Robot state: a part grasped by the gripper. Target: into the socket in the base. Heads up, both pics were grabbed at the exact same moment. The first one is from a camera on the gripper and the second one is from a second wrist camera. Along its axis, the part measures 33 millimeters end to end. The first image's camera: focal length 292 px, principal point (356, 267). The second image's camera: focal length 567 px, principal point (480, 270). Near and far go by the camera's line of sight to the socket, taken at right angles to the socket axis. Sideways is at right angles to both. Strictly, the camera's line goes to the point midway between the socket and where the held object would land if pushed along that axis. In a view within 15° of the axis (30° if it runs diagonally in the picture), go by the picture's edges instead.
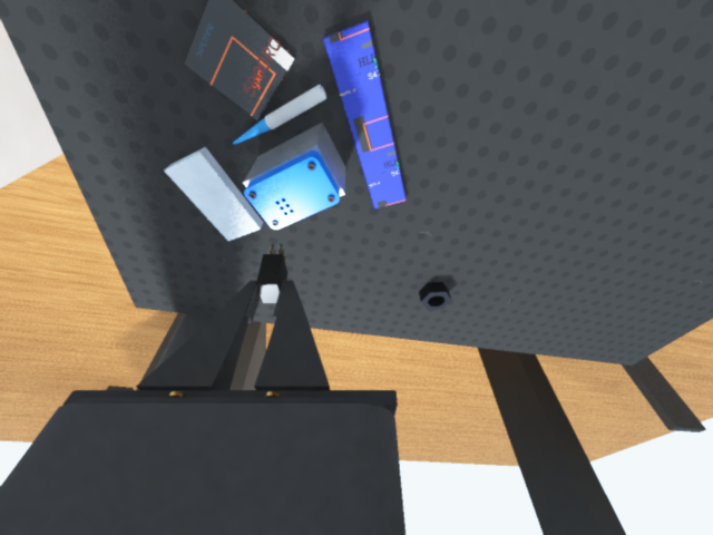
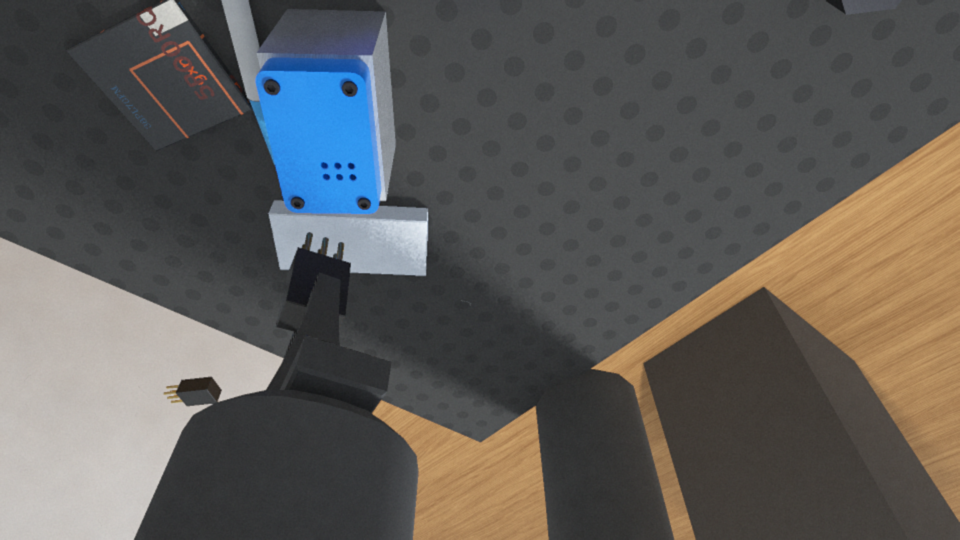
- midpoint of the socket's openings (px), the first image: (284, 207)
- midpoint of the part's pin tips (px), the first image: (278, 251)
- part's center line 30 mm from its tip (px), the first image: (270, 289)
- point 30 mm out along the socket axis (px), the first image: (277, 231)
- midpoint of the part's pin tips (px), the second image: (323, 245)
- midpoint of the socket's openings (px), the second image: (338, 171)
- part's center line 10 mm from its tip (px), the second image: (319, 266)
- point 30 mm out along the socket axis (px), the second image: (324, 218)
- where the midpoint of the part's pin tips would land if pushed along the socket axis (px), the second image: (346, 165)
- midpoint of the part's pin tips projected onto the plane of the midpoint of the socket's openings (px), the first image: (290, 209)
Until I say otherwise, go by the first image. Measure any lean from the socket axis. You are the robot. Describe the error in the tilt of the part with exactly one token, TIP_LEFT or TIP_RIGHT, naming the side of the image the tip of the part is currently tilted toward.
TIP_LEFT
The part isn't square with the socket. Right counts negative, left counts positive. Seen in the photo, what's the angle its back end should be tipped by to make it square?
3°
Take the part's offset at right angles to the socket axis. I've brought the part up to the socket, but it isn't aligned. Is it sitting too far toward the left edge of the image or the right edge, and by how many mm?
The right edge, 4.3 mm
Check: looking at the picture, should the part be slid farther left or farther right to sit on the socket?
Farther left
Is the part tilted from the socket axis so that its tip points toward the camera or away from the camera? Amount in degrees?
toward, 3°
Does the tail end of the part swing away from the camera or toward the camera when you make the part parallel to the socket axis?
toward
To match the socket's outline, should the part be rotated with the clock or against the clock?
against
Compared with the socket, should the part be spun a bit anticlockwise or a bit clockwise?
anticlockwise
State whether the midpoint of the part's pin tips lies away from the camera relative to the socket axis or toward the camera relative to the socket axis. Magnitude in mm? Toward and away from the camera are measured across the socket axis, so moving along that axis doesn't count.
away, 0.1 mm
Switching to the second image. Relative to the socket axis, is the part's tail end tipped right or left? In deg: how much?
right, 4°
